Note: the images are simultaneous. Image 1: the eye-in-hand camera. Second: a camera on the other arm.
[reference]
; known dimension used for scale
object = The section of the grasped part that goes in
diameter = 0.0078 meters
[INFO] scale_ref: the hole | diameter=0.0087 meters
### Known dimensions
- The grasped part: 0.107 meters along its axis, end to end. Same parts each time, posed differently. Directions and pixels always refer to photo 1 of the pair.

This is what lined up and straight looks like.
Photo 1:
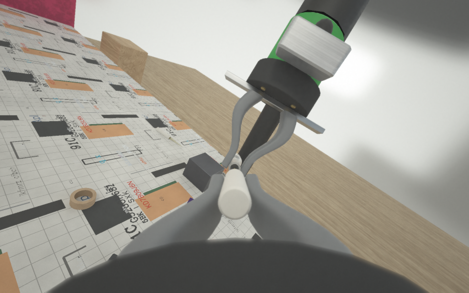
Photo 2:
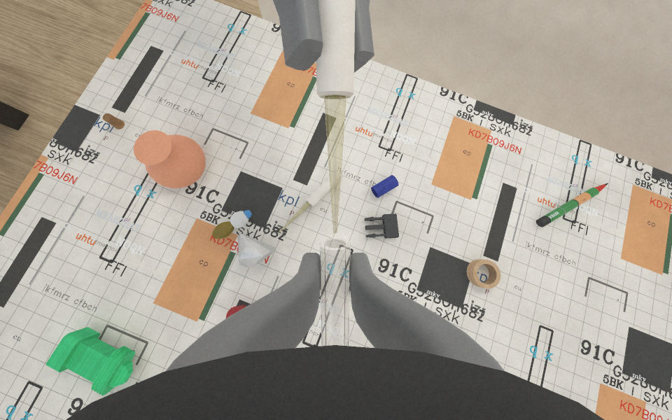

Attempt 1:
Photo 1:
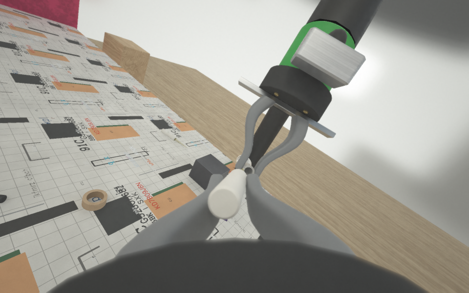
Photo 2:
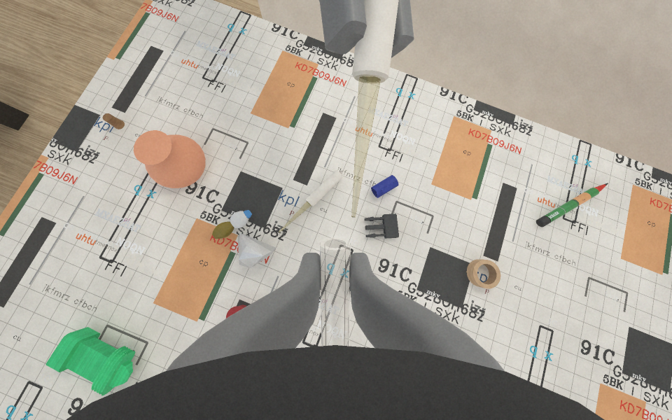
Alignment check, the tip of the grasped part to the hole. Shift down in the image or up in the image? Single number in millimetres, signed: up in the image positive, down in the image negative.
-3.9
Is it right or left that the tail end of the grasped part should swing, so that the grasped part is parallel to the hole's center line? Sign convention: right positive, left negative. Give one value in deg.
7
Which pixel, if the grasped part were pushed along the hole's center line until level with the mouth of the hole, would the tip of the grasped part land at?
[242, 167]
